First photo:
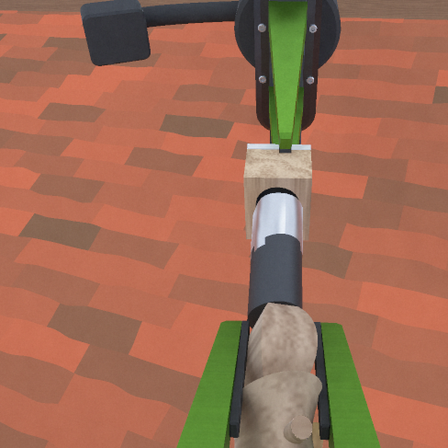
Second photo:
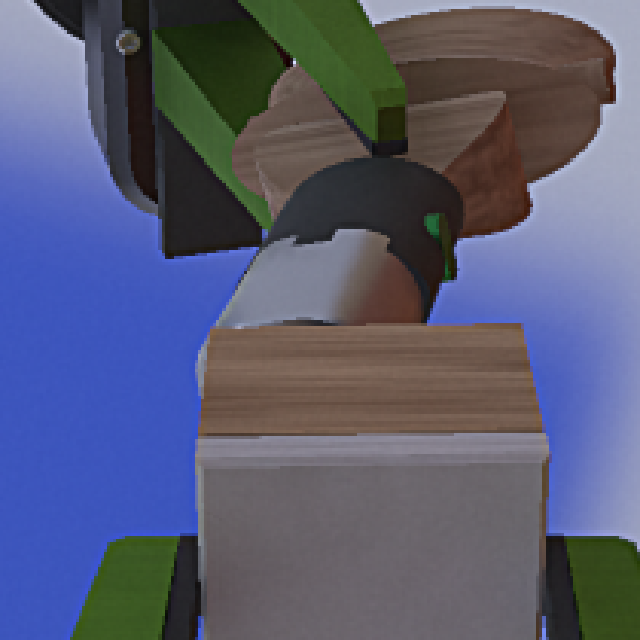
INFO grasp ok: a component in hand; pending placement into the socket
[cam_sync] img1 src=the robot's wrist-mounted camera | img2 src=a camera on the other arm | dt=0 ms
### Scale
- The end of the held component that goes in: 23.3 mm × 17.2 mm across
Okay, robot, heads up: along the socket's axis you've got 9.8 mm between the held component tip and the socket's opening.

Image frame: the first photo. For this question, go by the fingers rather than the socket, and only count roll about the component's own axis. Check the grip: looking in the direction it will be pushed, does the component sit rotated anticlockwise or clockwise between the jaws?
It sits rotated clockwise between the jaws.
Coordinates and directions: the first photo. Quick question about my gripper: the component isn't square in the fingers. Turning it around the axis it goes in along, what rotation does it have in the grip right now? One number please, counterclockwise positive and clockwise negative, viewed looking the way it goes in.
-15°
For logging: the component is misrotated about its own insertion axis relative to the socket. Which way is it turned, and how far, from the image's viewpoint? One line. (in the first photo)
clockwise 15 degrees
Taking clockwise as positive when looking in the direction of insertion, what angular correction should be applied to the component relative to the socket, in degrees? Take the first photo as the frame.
-15°
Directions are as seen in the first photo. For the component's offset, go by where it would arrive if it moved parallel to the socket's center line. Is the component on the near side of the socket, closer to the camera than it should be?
Yes
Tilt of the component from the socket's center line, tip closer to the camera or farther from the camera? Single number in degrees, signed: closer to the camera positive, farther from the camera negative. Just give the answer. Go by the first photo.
14
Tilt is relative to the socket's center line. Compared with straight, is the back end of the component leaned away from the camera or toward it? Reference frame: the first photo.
Away from the camera
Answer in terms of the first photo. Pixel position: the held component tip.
[277, 210]
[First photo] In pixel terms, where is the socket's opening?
[277, 210]
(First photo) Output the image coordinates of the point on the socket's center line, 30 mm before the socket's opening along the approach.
[275, 264]
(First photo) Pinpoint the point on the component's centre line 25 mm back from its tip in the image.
[275, 268]
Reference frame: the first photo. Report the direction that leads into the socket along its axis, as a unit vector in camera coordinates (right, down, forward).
[0.02, -0.61, 0.79]
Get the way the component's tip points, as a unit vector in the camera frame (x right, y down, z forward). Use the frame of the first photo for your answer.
[0.02, -0.78, 0.63]
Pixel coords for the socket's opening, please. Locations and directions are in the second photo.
[366, 433]
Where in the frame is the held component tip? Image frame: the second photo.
[290, 386]
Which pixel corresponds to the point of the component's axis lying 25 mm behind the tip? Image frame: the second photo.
[341, 281]
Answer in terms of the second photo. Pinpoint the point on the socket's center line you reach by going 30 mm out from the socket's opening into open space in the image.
[360, 296]
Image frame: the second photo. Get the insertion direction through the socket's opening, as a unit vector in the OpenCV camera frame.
[0.03, 0.36, -0.93]
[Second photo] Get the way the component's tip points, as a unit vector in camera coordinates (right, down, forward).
[-0.21, 0.35, -0.91]
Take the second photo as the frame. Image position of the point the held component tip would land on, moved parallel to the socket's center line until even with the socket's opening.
[289, 435]
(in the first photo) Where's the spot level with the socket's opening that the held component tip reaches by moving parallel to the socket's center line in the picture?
[277, 194]
